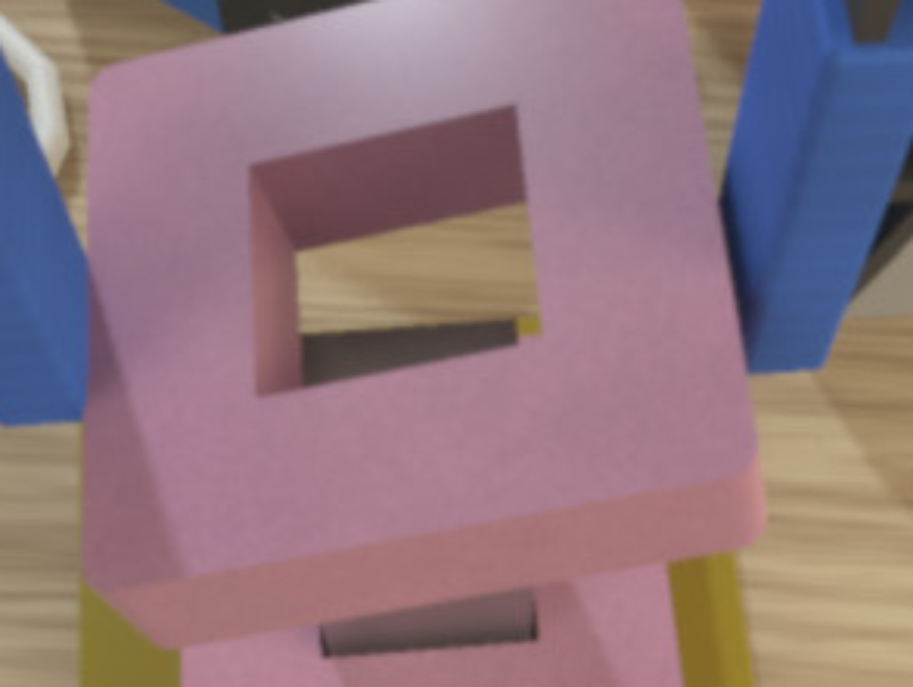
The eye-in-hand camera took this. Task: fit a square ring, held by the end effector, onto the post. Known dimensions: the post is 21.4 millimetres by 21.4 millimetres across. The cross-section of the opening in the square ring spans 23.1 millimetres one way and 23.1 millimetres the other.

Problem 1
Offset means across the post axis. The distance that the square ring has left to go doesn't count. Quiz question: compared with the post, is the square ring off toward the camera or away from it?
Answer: Away from it
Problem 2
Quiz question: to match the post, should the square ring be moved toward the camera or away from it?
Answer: Toward it
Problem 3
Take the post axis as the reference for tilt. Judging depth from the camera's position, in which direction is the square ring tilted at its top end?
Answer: Away from the camera's position
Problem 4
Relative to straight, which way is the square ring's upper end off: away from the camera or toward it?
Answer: Its upper end is off away from the camera.
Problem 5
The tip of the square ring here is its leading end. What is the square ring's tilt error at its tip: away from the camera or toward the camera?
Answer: The tip is off by 2.3° toward the camera.
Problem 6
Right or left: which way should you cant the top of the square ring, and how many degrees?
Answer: Right, 13.0 degrees
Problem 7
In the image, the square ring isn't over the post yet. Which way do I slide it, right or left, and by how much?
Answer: Left, 2.1 mm
